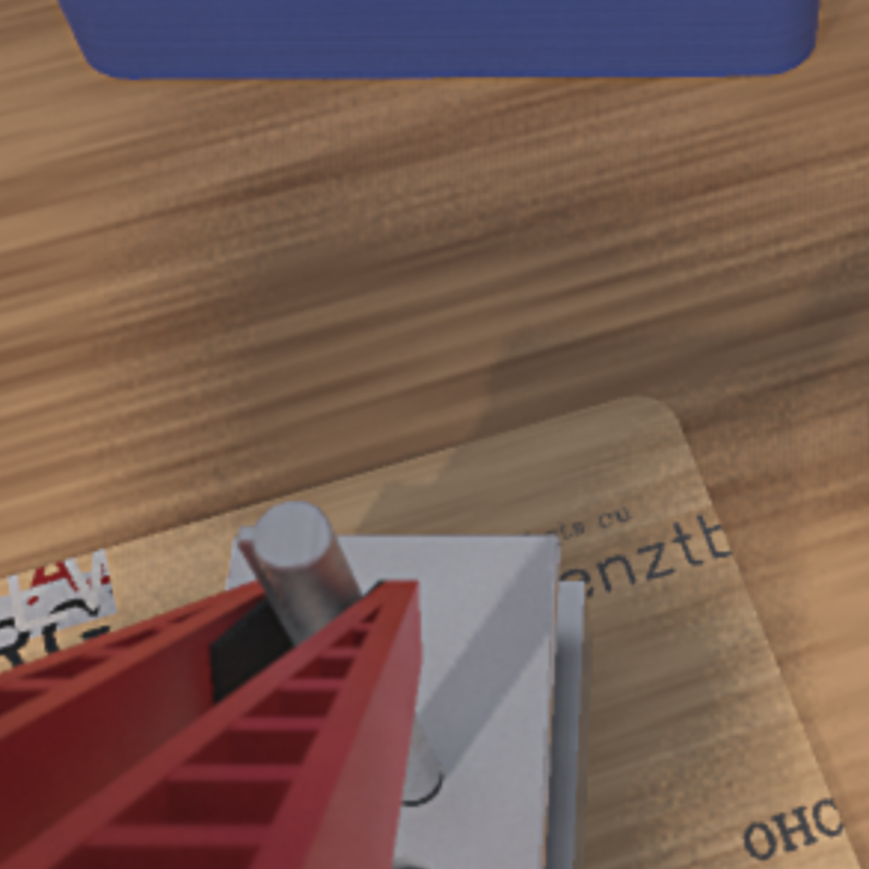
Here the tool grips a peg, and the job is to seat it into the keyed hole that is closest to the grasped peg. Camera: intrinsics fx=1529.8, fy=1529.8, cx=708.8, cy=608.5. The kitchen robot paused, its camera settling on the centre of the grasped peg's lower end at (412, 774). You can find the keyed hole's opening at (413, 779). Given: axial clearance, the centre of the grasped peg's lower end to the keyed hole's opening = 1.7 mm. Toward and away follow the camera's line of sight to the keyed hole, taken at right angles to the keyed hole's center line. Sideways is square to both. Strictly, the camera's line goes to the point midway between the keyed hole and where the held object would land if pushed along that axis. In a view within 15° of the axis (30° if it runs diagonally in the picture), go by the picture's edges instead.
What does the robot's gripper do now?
It's lined up and straight, so push it straight in.
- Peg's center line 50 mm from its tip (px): (336, 625)
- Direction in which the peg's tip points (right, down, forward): [0.00, 0.44, 0.90]
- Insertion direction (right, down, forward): [0.00, 0.44, 0.90]
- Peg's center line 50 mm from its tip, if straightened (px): (337, 625)
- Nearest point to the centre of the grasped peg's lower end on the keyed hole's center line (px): (411, 775)
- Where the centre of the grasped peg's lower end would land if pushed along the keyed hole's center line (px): (414, 778)
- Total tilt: 0 deg
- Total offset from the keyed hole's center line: 0.1 mm
